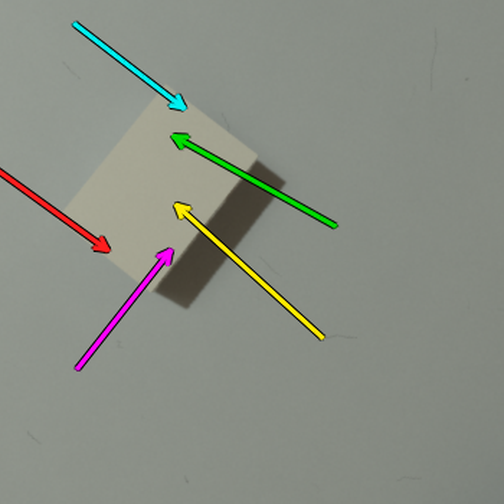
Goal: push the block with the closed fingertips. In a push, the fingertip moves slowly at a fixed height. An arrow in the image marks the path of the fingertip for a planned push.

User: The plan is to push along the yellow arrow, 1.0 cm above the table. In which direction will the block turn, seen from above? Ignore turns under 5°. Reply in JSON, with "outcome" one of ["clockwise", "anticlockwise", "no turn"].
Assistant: {"outcome": "no turn"}
